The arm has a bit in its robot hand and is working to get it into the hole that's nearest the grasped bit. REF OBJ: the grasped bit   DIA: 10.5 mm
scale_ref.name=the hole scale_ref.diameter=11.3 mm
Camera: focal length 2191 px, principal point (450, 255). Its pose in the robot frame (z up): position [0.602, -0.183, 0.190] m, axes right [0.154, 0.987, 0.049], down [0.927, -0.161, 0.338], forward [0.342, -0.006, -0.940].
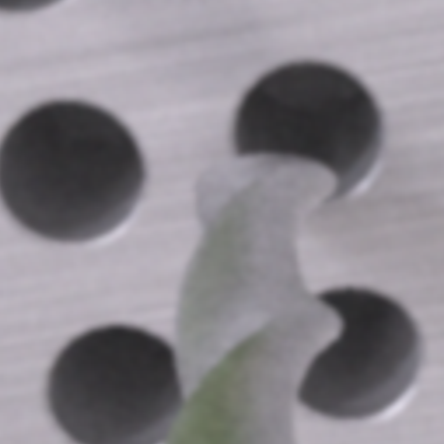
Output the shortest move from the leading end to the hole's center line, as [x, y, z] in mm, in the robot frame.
[-1.7, 3.4, 0.0]
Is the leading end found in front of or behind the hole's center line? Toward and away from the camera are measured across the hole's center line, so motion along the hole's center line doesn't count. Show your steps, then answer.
Leading end at (266, 184), hole at (308, 135)
Gap along the axis ≈ 4.9 mm
Pushed straight in, it lands at (267, 164)
Its miss has a component of 31.8 px away from the viewer
Scale that way ≈ 12.65 px/mm
Offset = 31.8 / 12.65 = 2.5 mm
=> Behind
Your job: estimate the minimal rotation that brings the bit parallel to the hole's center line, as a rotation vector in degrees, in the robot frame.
[0, -2, 0]
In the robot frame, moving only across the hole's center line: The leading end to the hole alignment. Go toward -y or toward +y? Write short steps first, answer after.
Move to the right ≈ 2.9 mm, along [0.24, 0.97, 0.00]
Move away from the viewer ≈ -2.5 mm, along [0.97, -0.24, 0.00]
y: 2.9 × 0.97 + -2.5 × -0.24 = 3.4 mm
=> +y
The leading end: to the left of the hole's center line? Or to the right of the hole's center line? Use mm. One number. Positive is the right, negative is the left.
-2.9
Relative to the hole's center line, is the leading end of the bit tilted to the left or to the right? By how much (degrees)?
Left, 1 degree
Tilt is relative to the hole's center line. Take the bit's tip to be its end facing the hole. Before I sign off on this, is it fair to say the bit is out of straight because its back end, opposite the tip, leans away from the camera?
Yes
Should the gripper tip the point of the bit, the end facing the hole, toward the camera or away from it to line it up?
Away from it
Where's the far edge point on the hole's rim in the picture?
(302, 206)
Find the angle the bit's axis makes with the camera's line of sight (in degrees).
20 degrees
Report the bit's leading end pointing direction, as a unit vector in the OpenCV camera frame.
[-0.06, -0.37, 0.93]
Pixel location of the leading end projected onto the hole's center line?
(307, 154)
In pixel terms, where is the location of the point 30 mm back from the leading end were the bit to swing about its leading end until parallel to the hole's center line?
(251, 336)
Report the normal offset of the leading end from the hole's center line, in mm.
3.8 mm
